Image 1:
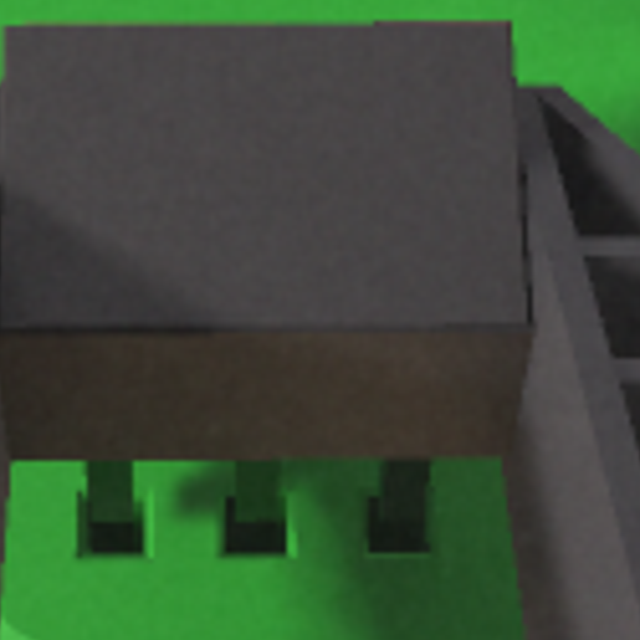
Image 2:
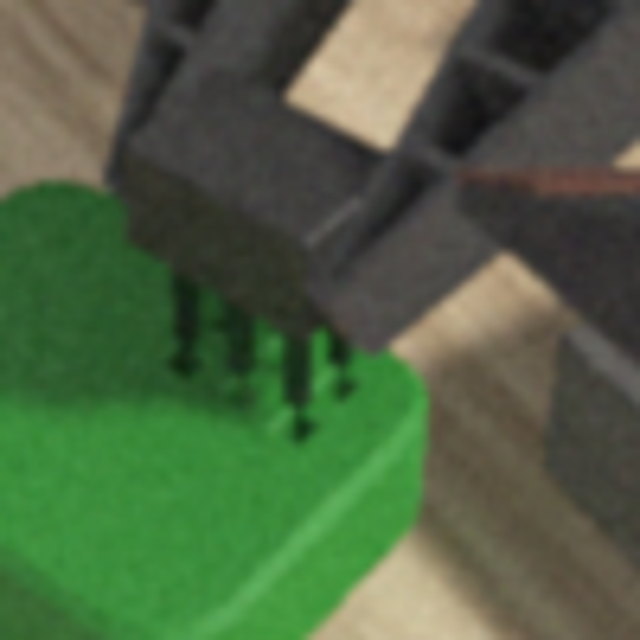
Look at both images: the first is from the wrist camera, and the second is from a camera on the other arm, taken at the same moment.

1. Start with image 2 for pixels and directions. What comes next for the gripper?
It's lined up and straight, so guide it straight in.
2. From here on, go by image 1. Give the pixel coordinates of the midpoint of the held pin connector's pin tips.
(255, 434)
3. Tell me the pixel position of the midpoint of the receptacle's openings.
(255, 457)
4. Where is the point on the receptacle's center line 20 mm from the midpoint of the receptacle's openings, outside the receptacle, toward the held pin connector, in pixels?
(257, 296)
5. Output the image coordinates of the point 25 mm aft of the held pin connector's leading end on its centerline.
(259, 219)
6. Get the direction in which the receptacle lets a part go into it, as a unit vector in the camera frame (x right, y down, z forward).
[0.01, 0.55, 0.84]
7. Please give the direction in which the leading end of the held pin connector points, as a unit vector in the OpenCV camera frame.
[0.01, 0.55, 0.84]
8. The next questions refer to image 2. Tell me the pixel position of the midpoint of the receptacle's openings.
(262, 372)
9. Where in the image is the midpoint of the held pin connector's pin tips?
(263, 349)
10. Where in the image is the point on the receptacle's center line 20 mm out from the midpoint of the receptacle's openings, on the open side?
(261, 246)
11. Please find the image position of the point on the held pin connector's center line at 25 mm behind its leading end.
(262, 185)
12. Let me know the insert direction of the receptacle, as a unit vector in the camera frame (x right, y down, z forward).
[0.01, 0.77, 0.64]
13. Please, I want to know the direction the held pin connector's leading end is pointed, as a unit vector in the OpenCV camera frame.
[0.01, 0.77, 0.64]
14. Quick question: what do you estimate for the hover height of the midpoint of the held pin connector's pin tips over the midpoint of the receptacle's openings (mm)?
3.7 mm
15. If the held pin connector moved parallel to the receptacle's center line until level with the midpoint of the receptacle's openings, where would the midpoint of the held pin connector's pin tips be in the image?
(264, 371)
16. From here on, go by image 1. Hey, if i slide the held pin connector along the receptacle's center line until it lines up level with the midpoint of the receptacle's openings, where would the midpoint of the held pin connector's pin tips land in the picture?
(255, 461)
